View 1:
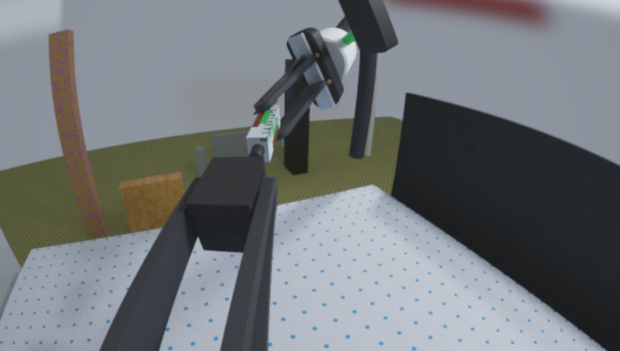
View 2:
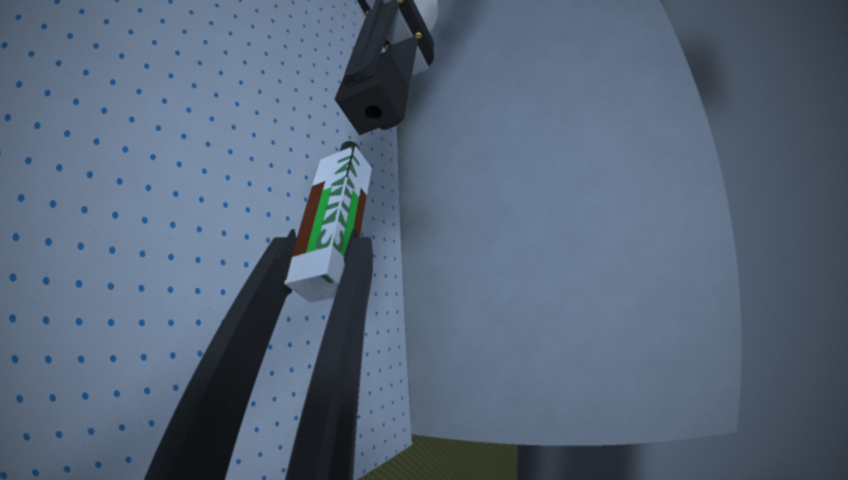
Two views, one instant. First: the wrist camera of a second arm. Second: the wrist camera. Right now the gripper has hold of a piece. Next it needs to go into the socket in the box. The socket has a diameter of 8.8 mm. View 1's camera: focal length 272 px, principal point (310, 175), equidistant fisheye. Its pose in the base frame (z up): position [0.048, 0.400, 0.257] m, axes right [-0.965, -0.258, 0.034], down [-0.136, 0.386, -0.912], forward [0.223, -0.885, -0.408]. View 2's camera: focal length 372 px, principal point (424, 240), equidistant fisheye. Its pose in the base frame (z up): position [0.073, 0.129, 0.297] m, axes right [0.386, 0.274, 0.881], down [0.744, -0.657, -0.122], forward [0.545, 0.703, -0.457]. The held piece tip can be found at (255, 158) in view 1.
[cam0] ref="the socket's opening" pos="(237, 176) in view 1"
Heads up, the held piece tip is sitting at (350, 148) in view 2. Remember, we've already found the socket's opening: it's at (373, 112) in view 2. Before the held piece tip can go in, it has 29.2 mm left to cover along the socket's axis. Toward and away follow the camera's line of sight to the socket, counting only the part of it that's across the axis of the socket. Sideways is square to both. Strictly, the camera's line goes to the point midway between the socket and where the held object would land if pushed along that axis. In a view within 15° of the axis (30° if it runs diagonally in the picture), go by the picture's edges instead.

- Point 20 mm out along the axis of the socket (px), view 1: (245, 157)
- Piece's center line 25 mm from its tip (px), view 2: (340, 186)
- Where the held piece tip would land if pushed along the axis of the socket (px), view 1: (244, 186)
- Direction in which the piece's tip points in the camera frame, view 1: [-0.01, 0.55, -0.83]
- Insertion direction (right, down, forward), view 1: [-0.01, 0.55, -0.83]
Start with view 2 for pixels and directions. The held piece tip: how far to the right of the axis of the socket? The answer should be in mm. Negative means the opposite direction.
-7
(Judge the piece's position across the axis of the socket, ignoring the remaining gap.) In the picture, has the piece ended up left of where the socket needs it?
Yes
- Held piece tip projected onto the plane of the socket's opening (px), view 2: (359, 112)
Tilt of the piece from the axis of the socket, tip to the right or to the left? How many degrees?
0°
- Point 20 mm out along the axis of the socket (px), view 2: (367, 135)
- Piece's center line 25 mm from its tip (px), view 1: (261, 140)
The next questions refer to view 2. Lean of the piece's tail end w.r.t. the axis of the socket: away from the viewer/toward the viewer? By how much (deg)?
0°
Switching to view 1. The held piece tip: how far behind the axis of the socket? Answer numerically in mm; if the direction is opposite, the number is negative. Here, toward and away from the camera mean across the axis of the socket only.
4
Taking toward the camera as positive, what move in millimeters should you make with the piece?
4 mm
